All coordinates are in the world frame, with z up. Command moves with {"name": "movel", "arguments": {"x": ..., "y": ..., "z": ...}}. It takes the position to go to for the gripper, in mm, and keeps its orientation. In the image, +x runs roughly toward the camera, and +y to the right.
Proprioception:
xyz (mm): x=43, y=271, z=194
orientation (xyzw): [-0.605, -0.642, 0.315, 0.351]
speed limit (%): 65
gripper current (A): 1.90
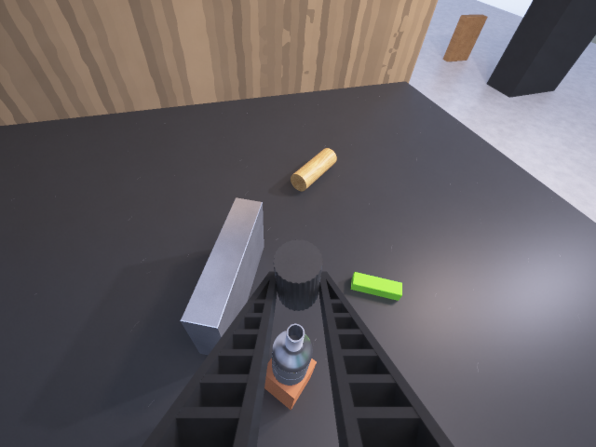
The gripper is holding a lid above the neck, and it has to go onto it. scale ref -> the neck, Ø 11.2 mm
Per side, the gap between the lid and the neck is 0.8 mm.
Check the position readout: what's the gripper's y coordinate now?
271 mm

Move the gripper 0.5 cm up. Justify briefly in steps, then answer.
Now at x=43, y=271, z=194
Move by x=0, y=0, z=5
x: 43 + 0 = 43
y: 271 + 0 = 271
z: 194 + 5 = 199
Answer: {"name": "movel", "arguments": {"x": 43, "y": 271, "z": 199}}
